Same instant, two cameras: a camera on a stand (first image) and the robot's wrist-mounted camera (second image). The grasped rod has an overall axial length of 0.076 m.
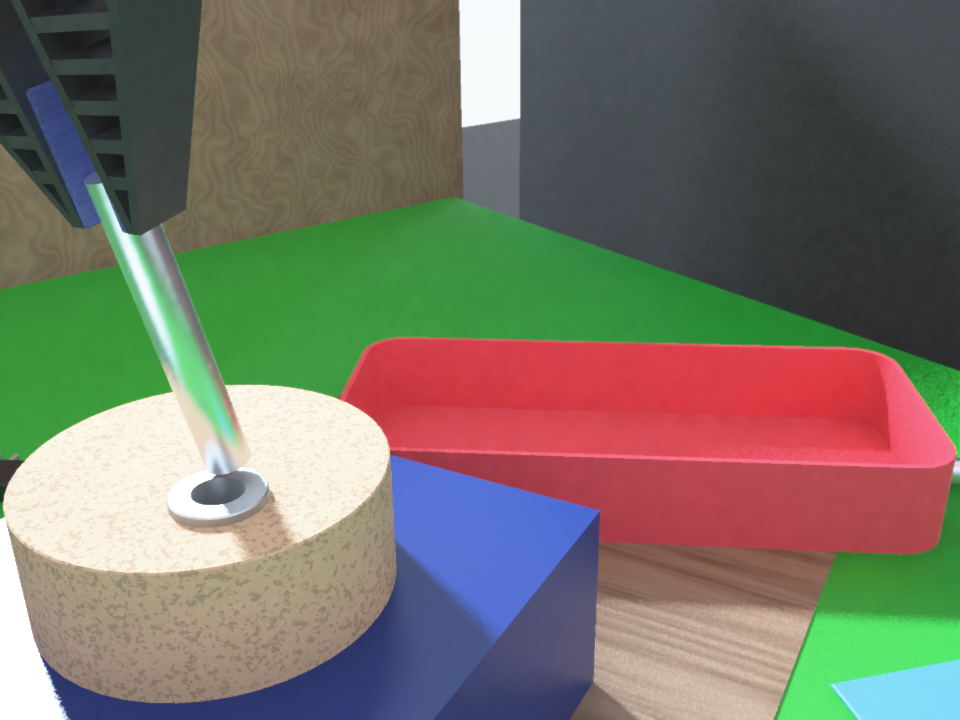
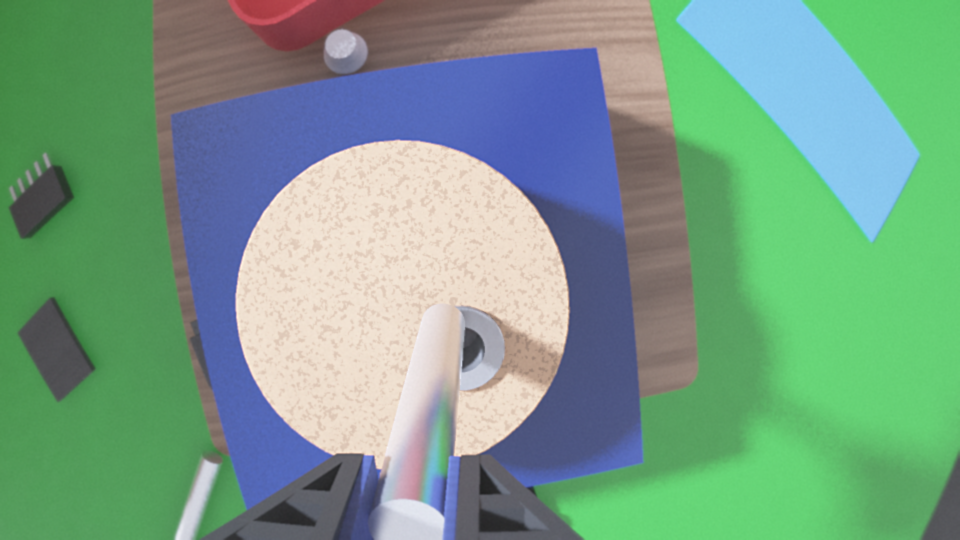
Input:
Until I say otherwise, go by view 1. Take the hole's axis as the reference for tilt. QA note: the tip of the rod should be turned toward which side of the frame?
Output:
Left
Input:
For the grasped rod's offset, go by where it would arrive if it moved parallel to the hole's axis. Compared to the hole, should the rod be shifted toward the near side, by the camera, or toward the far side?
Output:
Toward the near side, 8.7 mm.
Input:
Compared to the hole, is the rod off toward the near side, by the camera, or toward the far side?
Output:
Toward the far side, 8.7 mm.
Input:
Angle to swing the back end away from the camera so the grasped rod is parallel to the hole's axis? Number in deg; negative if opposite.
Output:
+4
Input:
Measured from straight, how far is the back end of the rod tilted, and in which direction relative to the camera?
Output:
4°, toward the camera
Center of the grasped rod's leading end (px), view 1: (228, 460)
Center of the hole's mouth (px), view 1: (218, 491)
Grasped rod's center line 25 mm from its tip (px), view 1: (194, 375)
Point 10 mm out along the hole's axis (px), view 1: (213, 454)
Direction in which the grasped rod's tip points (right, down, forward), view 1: [0.20, 0.84, 0.50]
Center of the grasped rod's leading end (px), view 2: (443, 323)
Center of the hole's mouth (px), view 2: (461, 349)
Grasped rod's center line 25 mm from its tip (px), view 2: (435, 367)
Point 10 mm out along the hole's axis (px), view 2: (463, 359)
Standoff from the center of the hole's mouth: 3.3 mm
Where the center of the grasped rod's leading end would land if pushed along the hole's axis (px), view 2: (443, 321)
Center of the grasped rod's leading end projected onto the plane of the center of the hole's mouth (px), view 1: (230, 471)
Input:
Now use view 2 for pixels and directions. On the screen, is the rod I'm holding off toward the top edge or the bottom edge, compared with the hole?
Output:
top
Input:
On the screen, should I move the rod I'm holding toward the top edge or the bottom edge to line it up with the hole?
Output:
bottom
